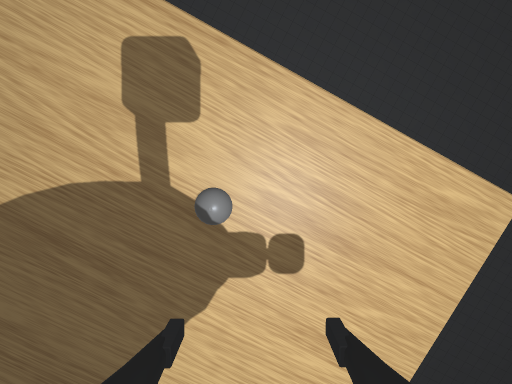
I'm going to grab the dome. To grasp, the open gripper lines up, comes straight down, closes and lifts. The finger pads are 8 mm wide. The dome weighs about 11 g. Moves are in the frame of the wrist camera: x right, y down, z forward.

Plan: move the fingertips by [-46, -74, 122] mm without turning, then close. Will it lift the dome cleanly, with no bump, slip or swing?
No
